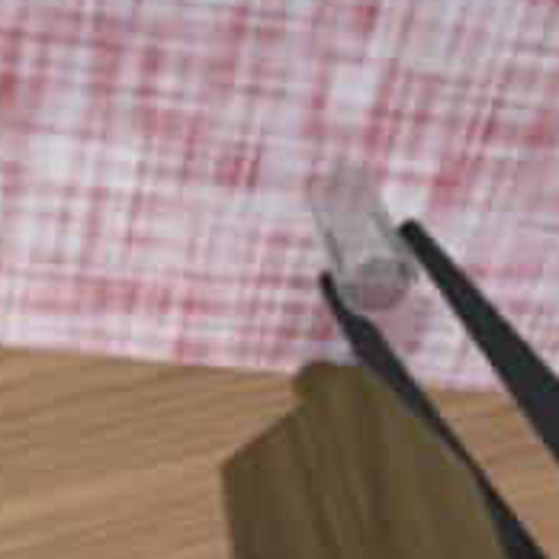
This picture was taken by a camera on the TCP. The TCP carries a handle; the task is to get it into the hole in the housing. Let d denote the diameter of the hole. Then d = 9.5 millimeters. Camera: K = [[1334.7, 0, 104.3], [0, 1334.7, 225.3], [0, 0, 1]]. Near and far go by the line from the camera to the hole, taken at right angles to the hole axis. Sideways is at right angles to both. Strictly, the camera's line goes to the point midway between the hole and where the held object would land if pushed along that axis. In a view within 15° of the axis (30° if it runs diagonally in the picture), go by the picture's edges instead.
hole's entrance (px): [379, 284]
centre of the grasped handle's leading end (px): [320, 383]
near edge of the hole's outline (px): [369, 257]
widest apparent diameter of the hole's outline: 63 px
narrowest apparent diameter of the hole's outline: 55 px
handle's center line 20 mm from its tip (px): [345, 472]
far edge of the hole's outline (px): [388, 310]
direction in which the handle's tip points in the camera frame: [0.00, -0.42, 0.91]
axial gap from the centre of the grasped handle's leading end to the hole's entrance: 29.3 mm
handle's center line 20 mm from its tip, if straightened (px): [345, 466]
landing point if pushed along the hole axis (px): [292, 287]
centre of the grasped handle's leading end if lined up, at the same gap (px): [421, 379]
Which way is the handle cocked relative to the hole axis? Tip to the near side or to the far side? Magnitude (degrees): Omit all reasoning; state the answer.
2° to the near side
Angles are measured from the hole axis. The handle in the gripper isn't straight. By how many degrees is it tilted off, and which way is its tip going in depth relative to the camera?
2°, tip toward the camera
